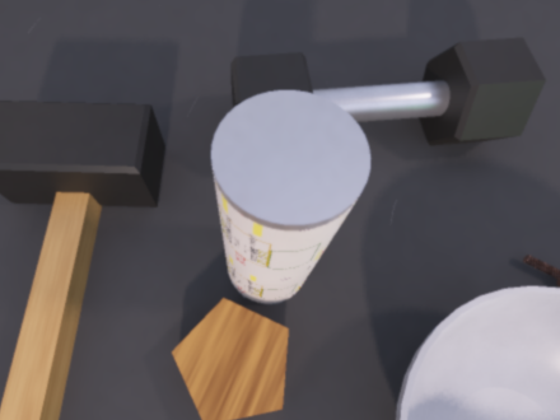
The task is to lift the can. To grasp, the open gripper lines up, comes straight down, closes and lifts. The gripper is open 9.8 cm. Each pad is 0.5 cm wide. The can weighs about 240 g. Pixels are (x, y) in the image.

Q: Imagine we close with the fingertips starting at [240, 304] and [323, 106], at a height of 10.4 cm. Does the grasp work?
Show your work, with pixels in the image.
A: Way in: clear.
The fingers overlap it by 3.0 cm from their tips.
Width at the pads: 5.2 cm
Once gripped, the pads press on it head-on.
Weight: about 240 g
Center of mass: [274, 228], 0.2 cm horizontally from the middle of where it's gripped
The pads can hold that.
Answer: Yes
